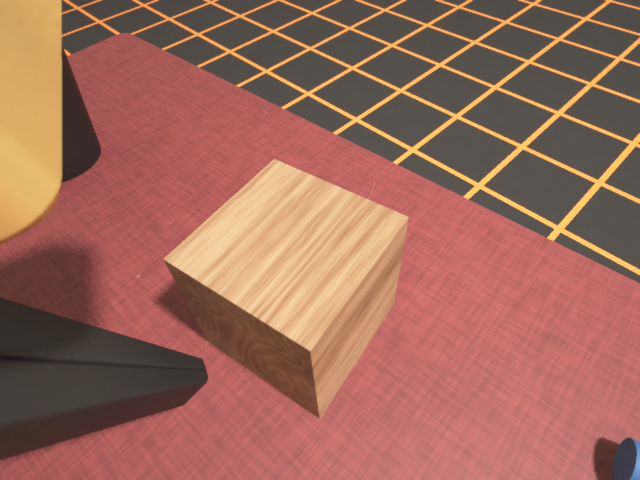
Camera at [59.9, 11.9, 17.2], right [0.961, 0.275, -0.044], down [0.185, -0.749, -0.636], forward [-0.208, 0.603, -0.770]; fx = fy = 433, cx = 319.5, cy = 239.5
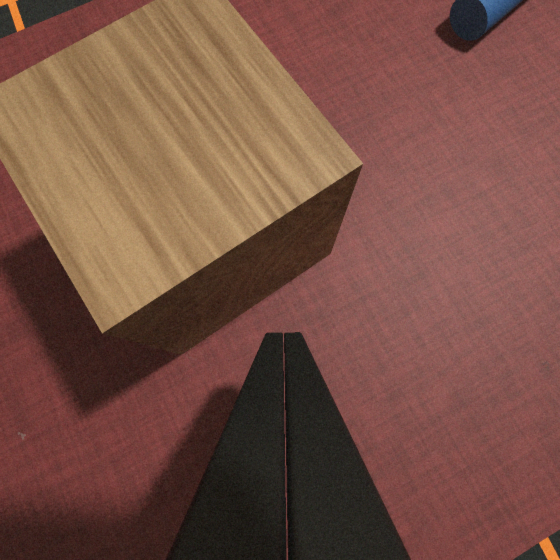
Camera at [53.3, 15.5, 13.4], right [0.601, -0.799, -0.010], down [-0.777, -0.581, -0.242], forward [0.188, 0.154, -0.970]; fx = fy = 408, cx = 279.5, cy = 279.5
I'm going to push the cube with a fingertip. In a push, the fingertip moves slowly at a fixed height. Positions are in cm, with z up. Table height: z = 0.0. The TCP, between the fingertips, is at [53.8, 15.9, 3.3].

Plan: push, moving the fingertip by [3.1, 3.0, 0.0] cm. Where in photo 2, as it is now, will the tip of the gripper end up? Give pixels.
[263, 193]

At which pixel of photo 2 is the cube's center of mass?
[191, 195]

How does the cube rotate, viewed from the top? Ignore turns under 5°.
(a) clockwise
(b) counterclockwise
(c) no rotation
b

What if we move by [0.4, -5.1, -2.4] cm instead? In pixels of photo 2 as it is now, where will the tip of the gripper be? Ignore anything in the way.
[435, 458]

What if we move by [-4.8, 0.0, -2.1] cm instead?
[177, 502]
